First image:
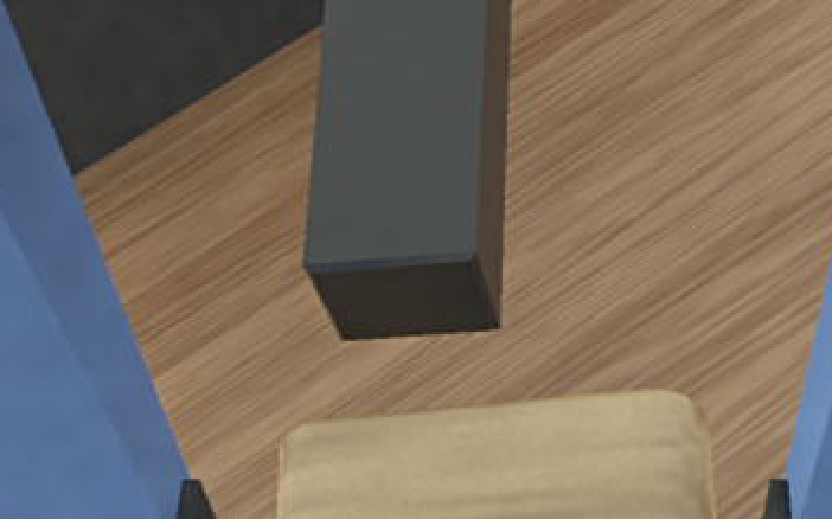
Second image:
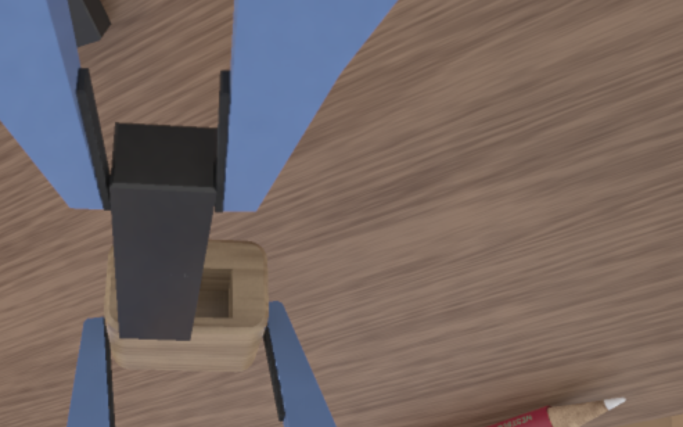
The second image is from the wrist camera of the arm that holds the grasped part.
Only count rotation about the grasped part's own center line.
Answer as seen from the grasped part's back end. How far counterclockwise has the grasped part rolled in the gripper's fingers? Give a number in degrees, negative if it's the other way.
0

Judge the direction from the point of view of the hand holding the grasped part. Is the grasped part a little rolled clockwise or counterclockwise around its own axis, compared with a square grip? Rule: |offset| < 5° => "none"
none
